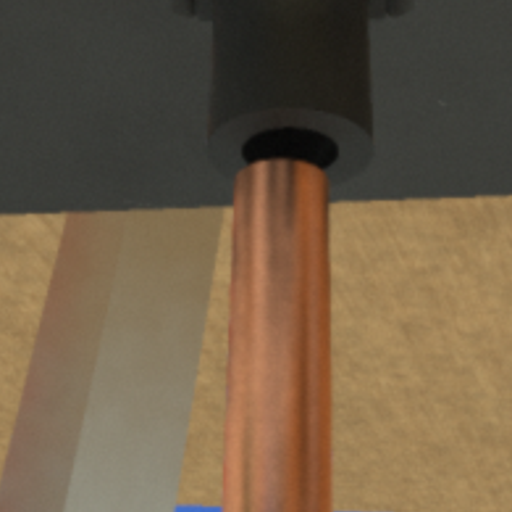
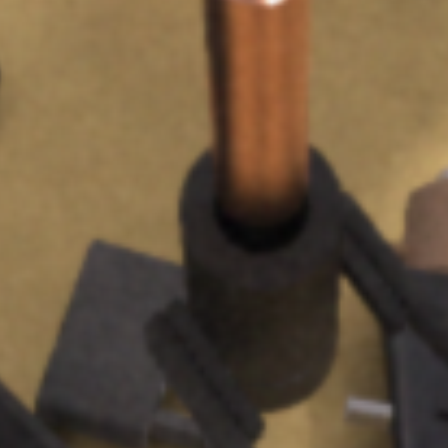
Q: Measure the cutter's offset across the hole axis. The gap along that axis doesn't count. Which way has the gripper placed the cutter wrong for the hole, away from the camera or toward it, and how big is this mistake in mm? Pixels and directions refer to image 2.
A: Away from the camera, 2 mm.
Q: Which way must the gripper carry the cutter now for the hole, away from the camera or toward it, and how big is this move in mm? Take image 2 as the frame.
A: Toward the camera, 2 mm.
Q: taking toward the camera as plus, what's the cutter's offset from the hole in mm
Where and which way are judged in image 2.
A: -2 mm
